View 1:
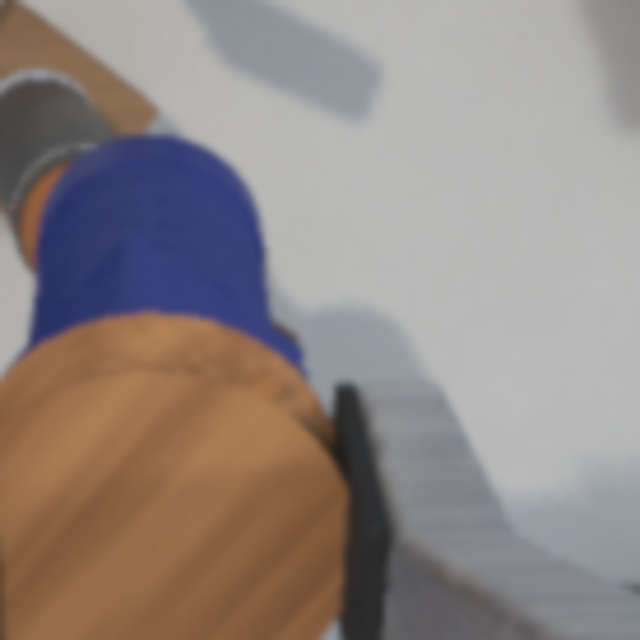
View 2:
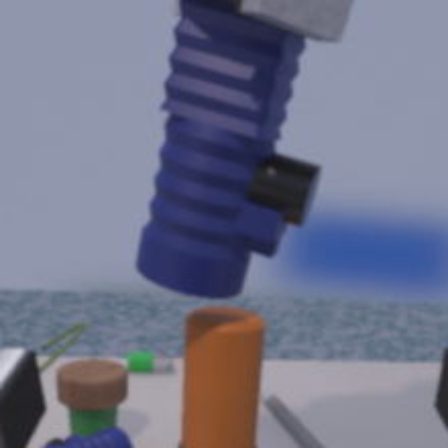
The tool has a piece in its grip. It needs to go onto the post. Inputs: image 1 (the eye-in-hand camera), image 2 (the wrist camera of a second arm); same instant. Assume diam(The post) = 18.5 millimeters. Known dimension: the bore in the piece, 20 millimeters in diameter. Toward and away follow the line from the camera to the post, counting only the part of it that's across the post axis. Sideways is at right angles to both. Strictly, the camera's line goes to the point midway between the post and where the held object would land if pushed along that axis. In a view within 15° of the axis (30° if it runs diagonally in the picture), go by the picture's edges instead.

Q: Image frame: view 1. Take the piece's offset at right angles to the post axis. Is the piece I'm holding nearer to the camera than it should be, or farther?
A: It's nearer than it should be.
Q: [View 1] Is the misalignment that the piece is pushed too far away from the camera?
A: No
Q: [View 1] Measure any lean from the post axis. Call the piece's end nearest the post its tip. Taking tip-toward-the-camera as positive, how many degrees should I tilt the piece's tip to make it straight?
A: -2 degrees
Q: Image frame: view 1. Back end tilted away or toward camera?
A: away
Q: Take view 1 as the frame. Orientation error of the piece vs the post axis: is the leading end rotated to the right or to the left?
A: Right
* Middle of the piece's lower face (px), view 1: (150, 240)
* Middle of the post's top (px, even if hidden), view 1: (128, 297)
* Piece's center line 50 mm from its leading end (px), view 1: (152, 477)
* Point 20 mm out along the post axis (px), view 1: (158, 351)
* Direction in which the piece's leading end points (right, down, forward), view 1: [-0.01, -0.48, 0.87]
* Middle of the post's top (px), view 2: (225, 314)
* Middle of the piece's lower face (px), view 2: (189, 277)
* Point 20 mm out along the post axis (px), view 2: (230, 224)
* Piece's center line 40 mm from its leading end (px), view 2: (233, 81)
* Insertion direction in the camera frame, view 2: [-0.07, 0.94, 0.33]
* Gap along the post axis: 8.3 mm
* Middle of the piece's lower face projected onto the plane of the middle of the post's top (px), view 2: (188, 314)
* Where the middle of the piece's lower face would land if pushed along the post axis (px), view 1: (138, 221)
